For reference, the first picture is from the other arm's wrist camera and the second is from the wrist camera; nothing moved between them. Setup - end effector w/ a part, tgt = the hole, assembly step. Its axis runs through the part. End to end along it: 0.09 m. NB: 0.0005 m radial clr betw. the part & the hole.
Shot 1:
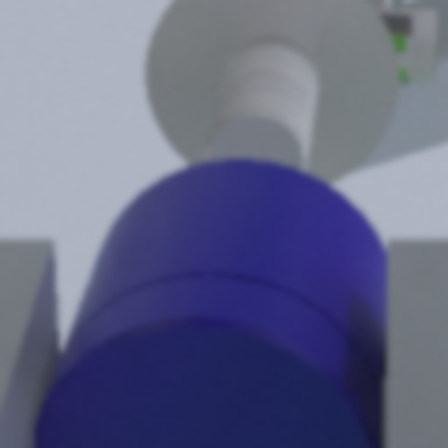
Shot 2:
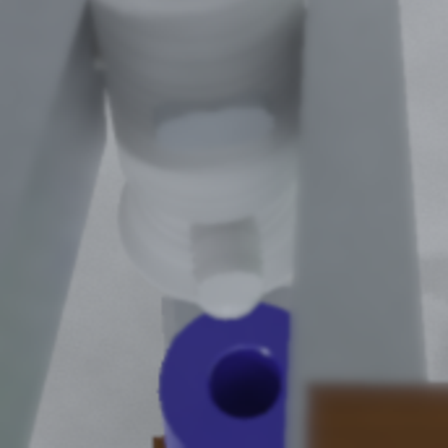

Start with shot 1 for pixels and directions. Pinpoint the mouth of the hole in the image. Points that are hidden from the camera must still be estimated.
(245, 299)

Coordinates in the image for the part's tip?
(256, 160)

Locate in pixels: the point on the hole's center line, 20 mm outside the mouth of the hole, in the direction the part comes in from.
(271, 183)

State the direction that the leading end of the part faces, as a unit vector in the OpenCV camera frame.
[-0.03, 0.36, -0.93]

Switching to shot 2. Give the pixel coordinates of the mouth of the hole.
(245, 381)

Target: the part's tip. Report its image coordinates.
(228, 287)

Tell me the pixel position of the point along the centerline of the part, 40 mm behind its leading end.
(207, 79)

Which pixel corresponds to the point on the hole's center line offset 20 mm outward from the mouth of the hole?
(240, 304)

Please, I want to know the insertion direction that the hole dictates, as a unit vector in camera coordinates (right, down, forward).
[-0.03, 0.66, 0.75]

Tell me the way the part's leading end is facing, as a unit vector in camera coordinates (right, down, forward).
[-0.01, 0.67, 0.74]

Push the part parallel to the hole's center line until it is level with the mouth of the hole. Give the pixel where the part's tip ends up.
(234, 372)

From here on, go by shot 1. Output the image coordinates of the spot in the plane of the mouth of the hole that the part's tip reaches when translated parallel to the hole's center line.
(225, 284)

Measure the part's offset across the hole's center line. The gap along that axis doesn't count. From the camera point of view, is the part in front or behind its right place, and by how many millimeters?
In front, 0.8 mm

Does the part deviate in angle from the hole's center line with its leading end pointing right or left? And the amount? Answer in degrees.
right, 1°

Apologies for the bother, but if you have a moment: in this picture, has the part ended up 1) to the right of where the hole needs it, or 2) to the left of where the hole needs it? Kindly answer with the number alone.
2

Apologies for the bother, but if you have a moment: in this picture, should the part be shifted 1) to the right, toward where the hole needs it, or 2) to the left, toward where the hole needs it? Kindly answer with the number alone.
1
